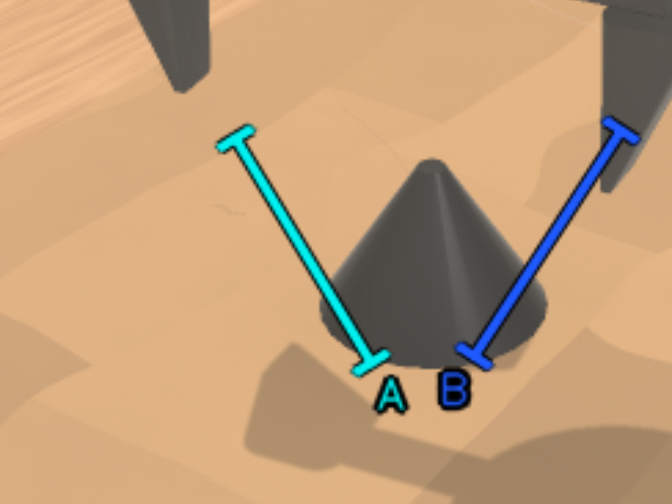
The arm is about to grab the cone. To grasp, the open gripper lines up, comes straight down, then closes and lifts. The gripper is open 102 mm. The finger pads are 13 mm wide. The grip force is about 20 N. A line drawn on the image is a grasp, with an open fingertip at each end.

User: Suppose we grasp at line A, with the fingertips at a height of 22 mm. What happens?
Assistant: The fingers miss it, and close on air.
